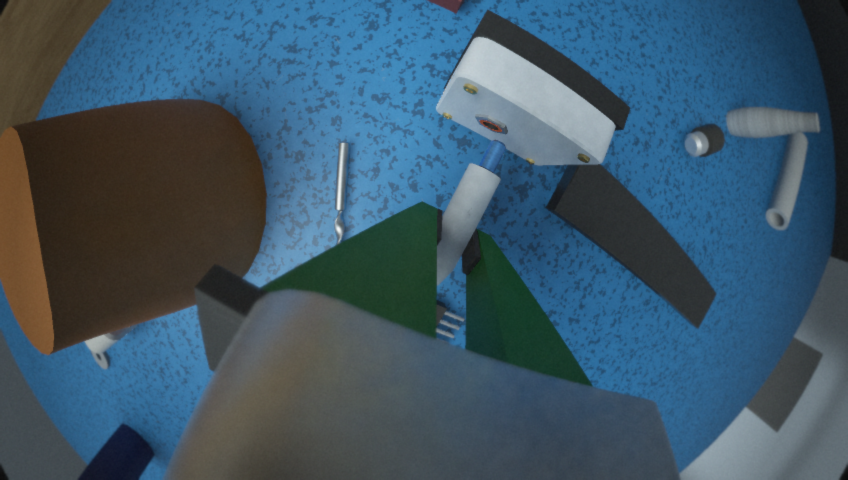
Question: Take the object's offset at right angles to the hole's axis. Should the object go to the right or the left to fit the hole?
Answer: It should go to the left.
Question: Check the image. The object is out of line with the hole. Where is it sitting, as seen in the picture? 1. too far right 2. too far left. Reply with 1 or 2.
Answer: 1
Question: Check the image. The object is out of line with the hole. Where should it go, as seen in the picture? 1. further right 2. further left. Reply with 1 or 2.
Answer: 2
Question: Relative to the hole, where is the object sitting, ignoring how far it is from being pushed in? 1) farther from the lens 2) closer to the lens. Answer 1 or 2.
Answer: 2
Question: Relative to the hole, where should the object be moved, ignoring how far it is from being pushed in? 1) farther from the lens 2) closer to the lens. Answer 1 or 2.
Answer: 1
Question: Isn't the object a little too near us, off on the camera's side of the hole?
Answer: Yes
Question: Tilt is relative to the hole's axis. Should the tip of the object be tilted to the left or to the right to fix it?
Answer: The tip should be tilted to the left.
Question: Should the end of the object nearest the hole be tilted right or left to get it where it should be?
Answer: left
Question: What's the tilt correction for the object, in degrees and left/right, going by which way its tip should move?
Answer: 1.6° left
